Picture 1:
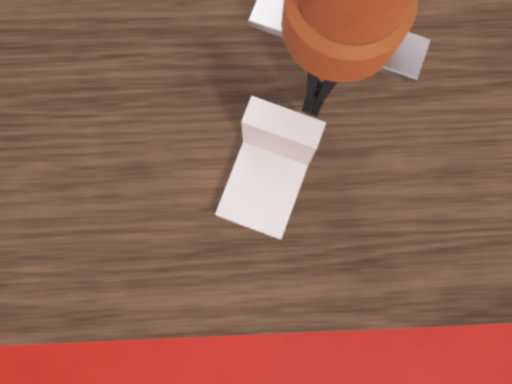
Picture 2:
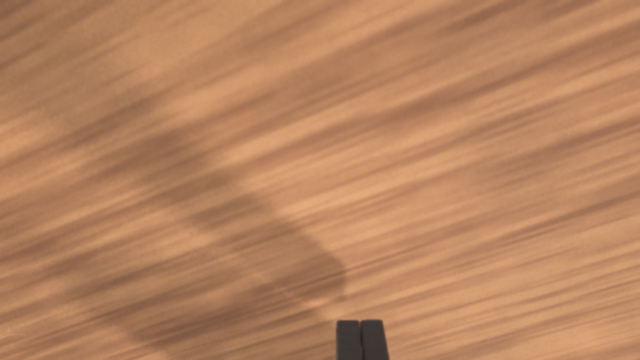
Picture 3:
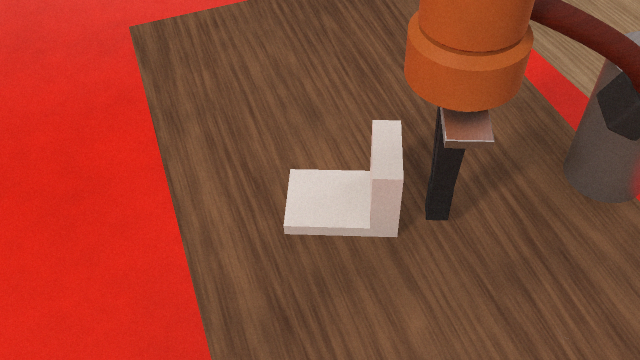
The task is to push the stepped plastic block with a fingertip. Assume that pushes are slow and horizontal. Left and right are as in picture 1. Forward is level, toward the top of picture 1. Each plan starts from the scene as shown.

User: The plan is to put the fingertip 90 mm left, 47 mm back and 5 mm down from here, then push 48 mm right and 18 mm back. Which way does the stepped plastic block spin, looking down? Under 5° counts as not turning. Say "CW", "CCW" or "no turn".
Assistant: CCW

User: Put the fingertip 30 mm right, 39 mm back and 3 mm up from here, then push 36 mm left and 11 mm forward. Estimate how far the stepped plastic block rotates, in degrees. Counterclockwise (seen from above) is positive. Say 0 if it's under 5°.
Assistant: 11

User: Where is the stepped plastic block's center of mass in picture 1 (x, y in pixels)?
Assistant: (274, 153)

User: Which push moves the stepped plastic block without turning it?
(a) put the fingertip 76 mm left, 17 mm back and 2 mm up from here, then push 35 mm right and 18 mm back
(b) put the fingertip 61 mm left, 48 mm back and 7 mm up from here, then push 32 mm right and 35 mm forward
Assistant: (a)
